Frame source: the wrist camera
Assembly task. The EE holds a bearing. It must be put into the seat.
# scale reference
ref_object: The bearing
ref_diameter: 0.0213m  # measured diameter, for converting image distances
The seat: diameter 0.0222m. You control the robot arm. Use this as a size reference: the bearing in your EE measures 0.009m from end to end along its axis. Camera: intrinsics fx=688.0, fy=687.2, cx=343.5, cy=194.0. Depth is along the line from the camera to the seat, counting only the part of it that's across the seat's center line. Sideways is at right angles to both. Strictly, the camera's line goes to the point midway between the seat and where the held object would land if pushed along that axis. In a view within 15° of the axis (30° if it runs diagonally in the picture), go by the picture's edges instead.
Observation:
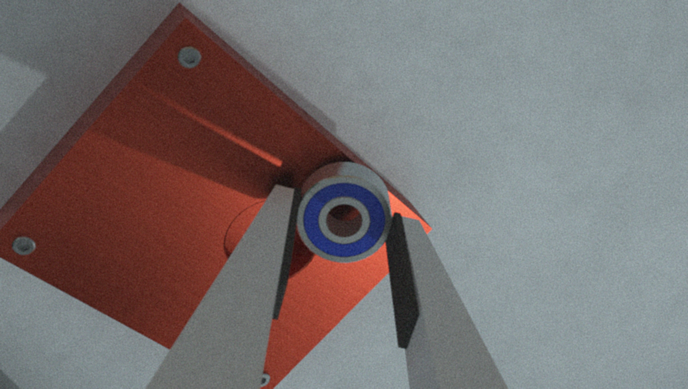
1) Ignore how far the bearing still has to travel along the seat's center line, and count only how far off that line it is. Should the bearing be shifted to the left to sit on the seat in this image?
Yes
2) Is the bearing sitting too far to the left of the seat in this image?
No
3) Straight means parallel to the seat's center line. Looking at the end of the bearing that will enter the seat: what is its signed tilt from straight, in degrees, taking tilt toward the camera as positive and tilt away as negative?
-10.1°
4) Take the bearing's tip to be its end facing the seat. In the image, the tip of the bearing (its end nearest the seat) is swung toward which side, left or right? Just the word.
right
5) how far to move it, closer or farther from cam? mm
farther, 2.4 mm
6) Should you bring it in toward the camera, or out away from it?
Out away from it
